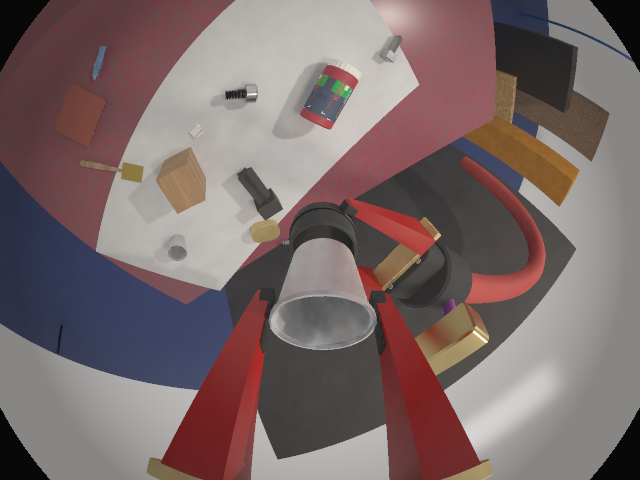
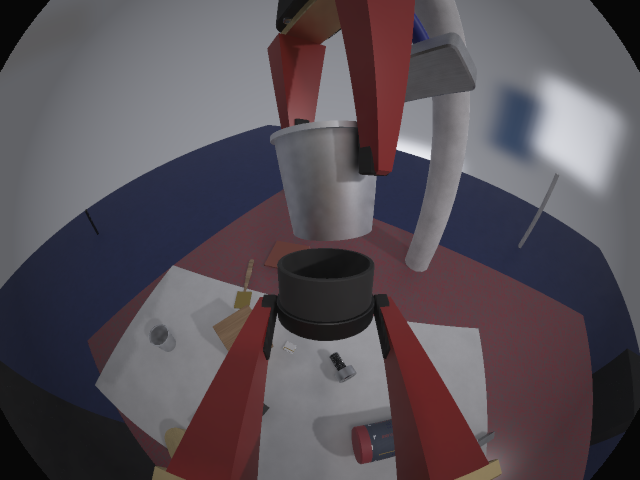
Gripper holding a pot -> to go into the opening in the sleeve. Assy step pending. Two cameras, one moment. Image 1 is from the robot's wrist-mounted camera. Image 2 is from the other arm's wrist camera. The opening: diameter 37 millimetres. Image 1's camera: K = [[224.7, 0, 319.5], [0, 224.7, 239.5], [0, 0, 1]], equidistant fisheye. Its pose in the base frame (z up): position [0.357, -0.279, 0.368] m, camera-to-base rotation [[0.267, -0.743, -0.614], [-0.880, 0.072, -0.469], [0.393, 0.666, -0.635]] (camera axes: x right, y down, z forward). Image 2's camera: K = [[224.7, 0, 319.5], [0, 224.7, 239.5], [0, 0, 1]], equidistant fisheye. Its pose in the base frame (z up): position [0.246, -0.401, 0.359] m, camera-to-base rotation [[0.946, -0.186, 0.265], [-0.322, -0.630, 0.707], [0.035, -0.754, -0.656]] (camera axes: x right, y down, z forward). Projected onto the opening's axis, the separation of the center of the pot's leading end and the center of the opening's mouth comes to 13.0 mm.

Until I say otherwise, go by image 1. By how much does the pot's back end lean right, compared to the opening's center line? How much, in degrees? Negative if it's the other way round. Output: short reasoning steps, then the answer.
Leading end at (323, 262)
30 mm back along its center line: (322, 309)
If it were straight, that would be at (323, 306)
The difference has a component of 0.3 px left
At about 2.36 px/mm, that's 0.3 / 2.36 = 0.1 mm
Its back end leans asin(0.1 / 30) = 0° that way
Answer: 0
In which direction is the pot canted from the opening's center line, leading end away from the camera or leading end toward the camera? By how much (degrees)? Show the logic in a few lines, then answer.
If it were straight, the pot would be seen about 38° from end-on
It's seen about 43° from end-on
Its back end leans 43 - 38 = 5° away from the camera, so its leading end points toward the camera
Answer: toward, 5°
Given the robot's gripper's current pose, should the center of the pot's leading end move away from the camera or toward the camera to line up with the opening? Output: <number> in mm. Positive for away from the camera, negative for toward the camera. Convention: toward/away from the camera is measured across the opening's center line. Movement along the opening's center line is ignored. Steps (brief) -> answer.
Image 1: leading end at (323, 262), opening at (322, 253)
Image 2: leading end at (332, 229), opening at (326, 261)
Let g be the gap along the axis, d the offset away from image 1's camera, and s the offset to the right in image 1
s ≈ 0.1 mm
In image 1 it looks 5.0 mm out along the axis: 0.58 g + 0.81 d = 5.0
In image 2 it looks 12.9 mm out along the axis: 0.94 g - 0.19 d - 0.27 s = 12.9
Solving: g = 13.1 mm, d = -3.2 mm
Answer: 3.2
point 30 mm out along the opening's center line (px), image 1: (322, 290)
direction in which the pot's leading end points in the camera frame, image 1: [0.01, -0.60, 0.80]
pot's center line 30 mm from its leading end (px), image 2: (327, 155)
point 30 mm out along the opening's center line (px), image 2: (326, 188)
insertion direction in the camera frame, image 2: [0.00, 0.97, 0.24]
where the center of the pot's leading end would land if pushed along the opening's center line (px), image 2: (332, 259)
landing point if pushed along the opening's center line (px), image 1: (323, 248)
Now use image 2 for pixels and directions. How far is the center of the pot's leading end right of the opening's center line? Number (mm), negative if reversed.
2.7
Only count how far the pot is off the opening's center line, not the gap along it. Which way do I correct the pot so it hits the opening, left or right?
left
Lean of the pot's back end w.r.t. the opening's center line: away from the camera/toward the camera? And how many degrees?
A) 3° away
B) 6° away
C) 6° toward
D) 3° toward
D
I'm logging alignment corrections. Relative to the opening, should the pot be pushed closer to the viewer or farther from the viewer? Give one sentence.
It should be pushed closer to the viewer.
